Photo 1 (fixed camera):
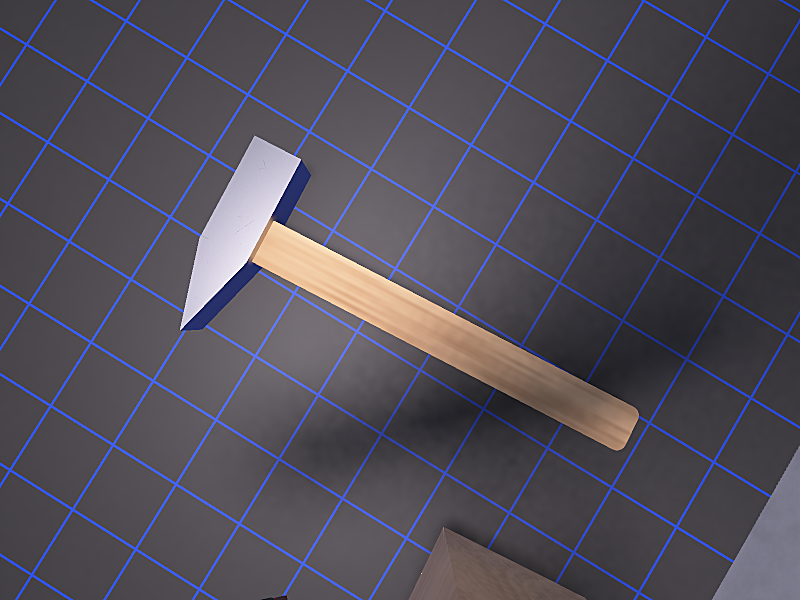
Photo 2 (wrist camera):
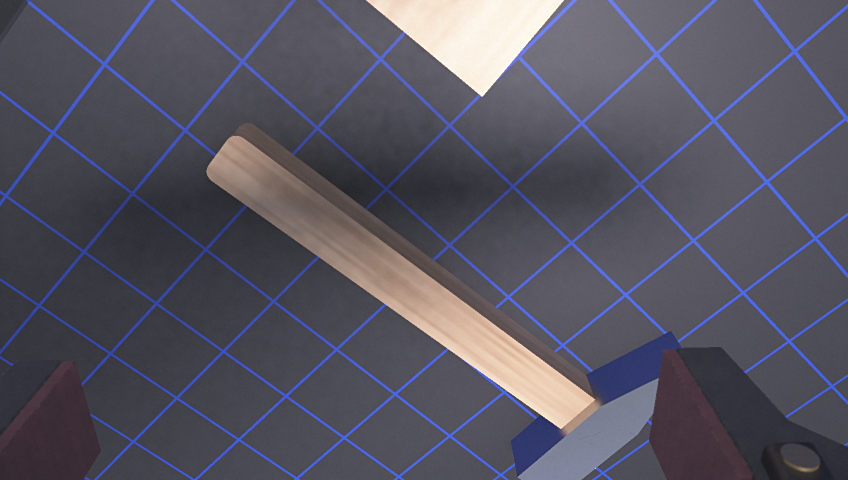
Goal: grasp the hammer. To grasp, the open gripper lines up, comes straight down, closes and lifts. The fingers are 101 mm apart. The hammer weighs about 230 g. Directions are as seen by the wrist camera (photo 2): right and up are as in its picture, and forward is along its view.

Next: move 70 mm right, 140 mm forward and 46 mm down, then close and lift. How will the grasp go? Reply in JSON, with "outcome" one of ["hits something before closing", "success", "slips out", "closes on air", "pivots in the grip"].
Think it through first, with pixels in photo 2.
Open fingertips: (450, 432) and (708, 427)
Their height above the table: 12 mm
Way in: clear.
The fingers overlap it by 8 mm from their tips.
Width at the pads: 41 mm
Once gripped, the pads press on it about 30° from head-on.
Weight: about 230 g
Center of mass: (569, 408), 9 mm horizontally from the middle of where it's gripped
The pads can hold that.
Answer: {"outcome": "success"}

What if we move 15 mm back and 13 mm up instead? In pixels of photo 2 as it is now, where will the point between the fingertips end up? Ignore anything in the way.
(364, 341)

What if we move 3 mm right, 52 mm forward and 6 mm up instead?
(400, 326)

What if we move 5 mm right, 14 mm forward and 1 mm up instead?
(400, 378)

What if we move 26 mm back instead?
(357, 447)

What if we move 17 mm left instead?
(274, 401)

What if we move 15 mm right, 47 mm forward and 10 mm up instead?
(445, 315)

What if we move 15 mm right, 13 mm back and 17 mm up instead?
(459, 317)
